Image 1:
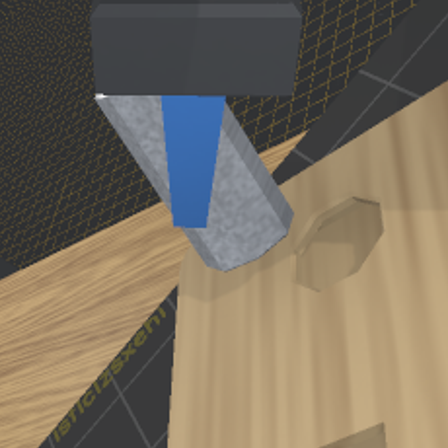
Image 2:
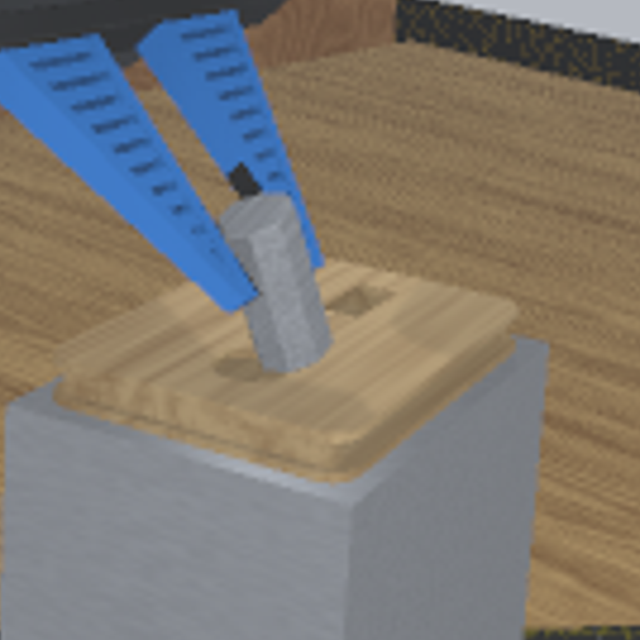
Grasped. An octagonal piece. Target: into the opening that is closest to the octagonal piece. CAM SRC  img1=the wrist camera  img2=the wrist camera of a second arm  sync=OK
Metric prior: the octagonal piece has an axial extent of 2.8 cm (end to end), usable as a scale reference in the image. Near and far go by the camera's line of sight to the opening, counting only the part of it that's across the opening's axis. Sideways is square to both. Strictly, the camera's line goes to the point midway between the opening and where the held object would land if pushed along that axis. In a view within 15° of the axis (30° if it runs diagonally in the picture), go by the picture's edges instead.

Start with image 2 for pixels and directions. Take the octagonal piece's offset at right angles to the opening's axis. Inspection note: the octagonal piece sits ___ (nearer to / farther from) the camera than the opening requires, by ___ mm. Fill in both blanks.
Nearer to, 6.4 mm
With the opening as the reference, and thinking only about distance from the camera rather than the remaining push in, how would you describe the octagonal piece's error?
Closer to the camera than the target
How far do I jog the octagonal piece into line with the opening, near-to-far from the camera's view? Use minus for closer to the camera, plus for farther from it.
+6.4 mm
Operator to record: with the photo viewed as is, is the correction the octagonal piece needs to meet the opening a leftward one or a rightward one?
Leftward
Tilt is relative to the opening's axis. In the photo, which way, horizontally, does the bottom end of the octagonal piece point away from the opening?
Right
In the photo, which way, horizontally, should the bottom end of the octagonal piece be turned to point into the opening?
Left
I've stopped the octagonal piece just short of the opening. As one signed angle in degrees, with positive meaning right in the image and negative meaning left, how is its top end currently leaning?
-17°
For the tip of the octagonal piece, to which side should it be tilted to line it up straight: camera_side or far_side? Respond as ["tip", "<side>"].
["tip", "camera_side"]
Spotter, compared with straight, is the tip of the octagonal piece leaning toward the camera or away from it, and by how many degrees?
Away from the camera, 12°
